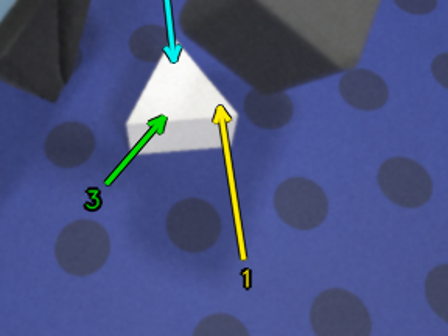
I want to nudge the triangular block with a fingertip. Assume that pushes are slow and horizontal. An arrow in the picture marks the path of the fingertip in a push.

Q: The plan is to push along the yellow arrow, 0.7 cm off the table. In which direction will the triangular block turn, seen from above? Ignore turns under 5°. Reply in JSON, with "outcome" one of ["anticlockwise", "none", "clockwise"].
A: {"outcome": "anticlockwise"}
